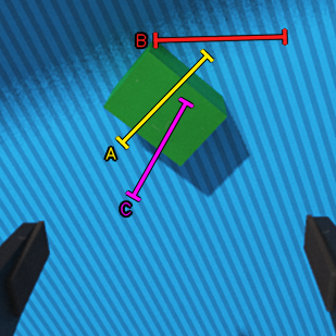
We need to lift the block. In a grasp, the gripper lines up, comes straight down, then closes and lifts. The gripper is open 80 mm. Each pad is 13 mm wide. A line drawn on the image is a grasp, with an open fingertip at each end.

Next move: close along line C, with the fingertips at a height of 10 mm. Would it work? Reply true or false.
false
